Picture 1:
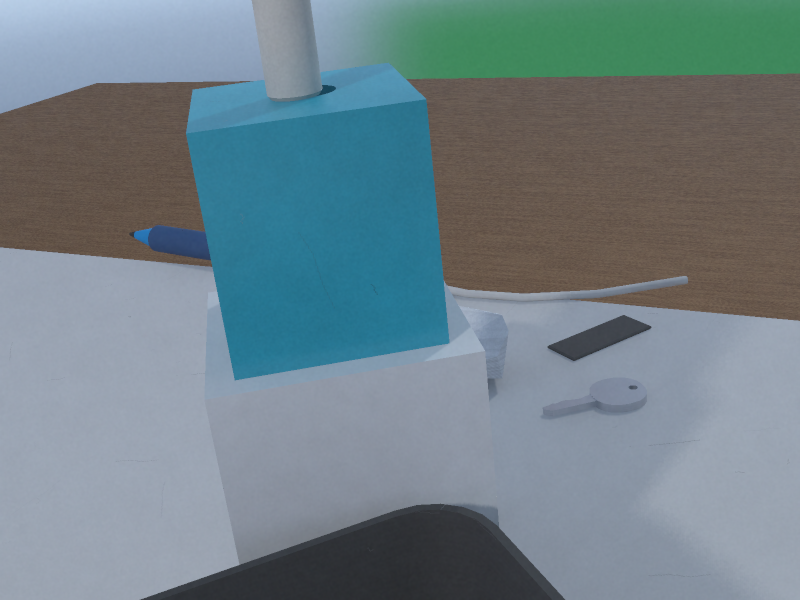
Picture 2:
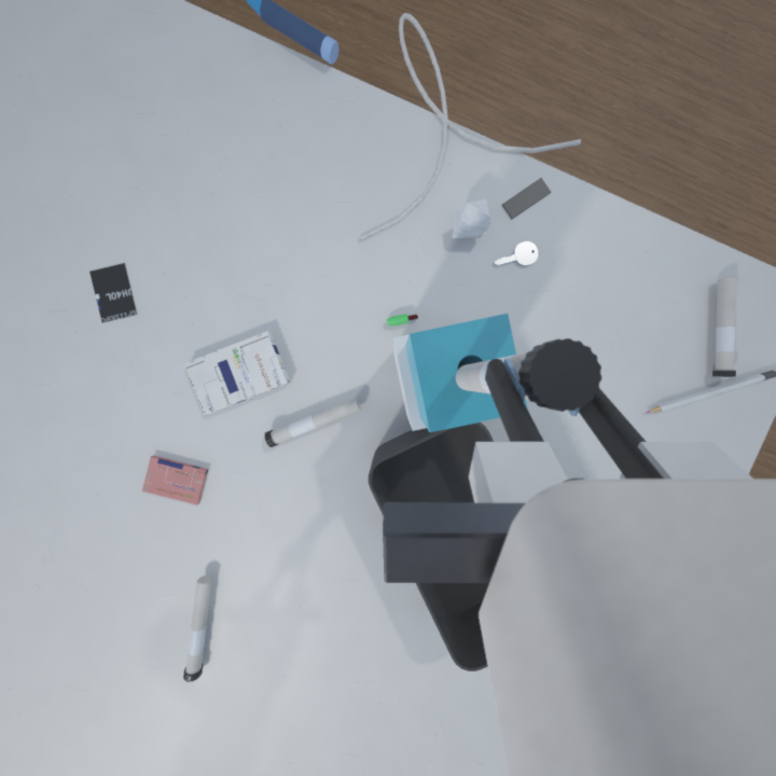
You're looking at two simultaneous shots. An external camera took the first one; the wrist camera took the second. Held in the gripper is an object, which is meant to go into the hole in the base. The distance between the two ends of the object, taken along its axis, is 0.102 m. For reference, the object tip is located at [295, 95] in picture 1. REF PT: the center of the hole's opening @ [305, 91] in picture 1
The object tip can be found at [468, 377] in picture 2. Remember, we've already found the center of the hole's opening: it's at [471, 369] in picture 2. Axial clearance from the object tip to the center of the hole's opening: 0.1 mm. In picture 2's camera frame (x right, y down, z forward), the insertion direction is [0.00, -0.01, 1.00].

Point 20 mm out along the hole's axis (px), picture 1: [294, 11]
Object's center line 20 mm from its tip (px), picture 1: [283, 14]
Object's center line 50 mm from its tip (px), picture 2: [496, 376]
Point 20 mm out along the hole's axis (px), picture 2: [481, 368]
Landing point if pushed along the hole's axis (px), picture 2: [467, 377]
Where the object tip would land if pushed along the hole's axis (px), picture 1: [295, 96]
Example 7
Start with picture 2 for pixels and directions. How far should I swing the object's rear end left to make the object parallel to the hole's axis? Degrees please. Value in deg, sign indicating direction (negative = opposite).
0
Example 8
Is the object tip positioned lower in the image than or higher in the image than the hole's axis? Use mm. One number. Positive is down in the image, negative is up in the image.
4.6
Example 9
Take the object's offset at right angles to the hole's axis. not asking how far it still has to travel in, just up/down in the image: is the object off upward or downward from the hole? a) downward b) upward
a
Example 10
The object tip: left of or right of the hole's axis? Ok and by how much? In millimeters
Left, 2.0 mm
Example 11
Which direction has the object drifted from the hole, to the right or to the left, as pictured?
It has drifted to the left.
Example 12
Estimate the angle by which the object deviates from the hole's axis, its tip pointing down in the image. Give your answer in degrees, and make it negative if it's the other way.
0
